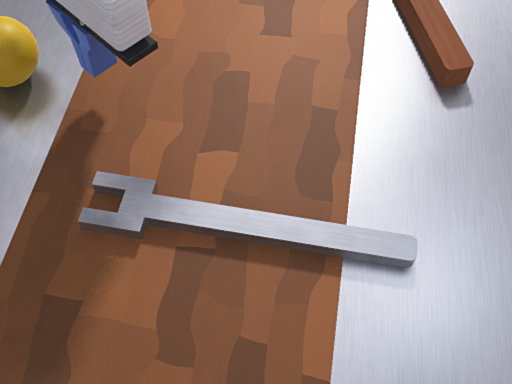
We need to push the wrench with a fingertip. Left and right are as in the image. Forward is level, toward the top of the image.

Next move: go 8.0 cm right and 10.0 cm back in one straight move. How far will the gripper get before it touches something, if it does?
All the way
